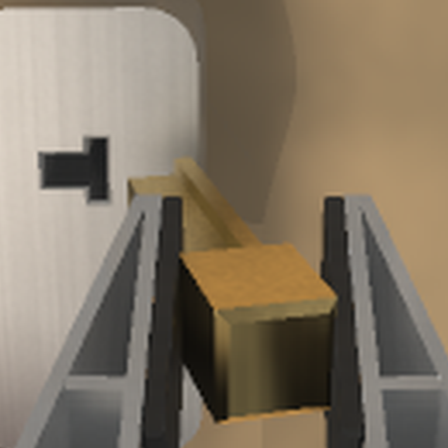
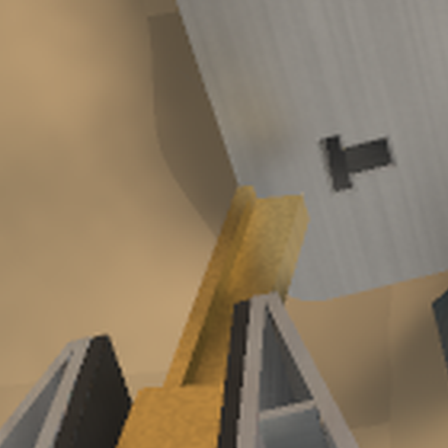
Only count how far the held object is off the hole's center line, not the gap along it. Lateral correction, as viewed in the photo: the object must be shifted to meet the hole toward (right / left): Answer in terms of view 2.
Right

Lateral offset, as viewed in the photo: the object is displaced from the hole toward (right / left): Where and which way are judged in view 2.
Left

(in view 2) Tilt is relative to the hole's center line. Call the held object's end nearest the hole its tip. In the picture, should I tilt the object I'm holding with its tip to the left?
Yes

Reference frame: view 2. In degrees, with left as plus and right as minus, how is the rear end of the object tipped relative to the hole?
+15°

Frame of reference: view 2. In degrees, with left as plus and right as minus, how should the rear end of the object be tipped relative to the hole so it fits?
-15°

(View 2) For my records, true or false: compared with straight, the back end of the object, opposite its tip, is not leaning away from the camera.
False

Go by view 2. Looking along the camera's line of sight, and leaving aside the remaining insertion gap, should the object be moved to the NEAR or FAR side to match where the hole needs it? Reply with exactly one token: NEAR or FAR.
NEAR

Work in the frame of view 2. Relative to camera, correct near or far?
Near
